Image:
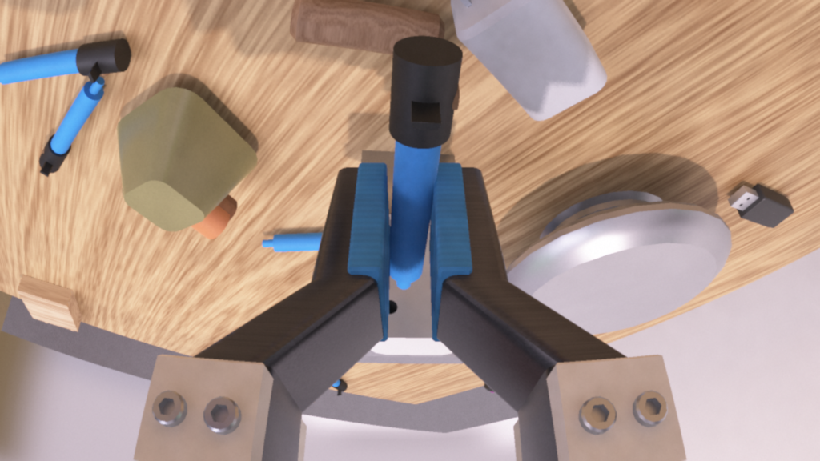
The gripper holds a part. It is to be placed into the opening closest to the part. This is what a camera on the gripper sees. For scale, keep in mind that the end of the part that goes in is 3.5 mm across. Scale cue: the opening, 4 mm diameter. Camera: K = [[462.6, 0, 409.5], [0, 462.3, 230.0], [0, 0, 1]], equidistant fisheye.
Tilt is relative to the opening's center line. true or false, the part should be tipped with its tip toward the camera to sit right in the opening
false
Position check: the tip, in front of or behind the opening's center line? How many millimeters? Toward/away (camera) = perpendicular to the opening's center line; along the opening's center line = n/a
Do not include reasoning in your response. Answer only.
2 mm behind
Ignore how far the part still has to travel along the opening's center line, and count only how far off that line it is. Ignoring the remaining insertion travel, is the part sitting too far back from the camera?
Yes.
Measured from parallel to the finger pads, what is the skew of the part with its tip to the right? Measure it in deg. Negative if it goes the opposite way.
-4.1
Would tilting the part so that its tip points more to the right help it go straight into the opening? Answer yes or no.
no
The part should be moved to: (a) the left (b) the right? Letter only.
a
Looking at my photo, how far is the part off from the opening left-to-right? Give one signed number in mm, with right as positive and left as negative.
+2 mm
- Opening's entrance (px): [389, 306]
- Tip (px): [403, 283]
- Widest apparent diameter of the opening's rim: 16 px
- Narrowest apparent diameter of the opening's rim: 14 px
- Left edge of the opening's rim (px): [382, 305]
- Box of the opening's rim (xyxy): [382, 300, 397, 314]
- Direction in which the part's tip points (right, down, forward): [-0.07, 0.66, 0.75]
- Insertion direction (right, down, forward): [-0.10, 0.55, 0.83]
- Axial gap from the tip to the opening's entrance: 10 mm
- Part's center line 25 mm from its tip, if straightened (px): [414, 226]
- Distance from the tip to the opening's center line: 3 mm
